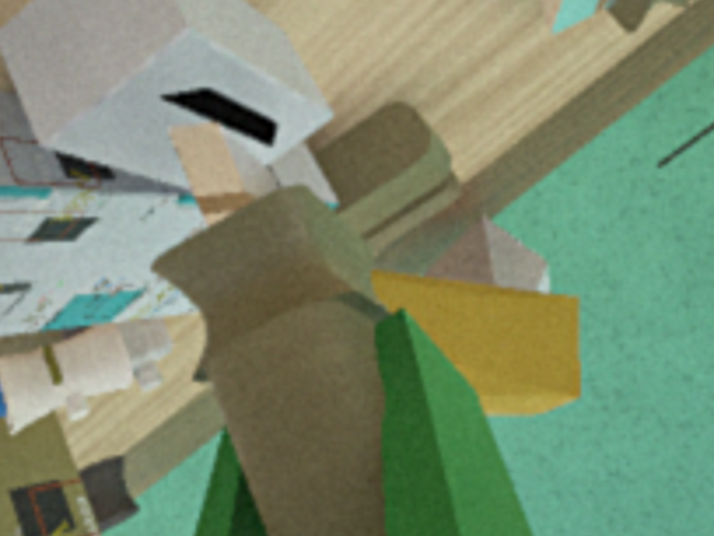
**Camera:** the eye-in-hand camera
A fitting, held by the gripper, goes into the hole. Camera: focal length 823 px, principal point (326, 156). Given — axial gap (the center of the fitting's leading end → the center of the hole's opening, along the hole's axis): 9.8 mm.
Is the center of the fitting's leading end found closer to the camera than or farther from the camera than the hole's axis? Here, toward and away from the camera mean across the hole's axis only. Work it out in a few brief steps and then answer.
Leading end at (231, 156), hole at (233, 116)
Gap along the axis ≈ 9.8 mm
Pushed straight in, it lands at (206, 109)
Its miss has a component of 18.4 px closer to the camera
Scale that way ≈ 2.87 px/mm
Offset = 18.4 / 2.87 = 6.4 mm
=> Closer
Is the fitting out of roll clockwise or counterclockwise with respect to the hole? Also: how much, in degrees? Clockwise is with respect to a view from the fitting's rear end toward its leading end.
Clockwise, 10 degrees
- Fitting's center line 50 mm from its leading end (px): (366, 455)
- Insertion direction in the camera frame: [-0.46, -0.80, 0.39]
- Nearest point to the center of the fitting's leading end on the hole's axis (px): (258, 161)
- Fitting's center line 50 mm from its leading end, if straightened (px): (382, 447)
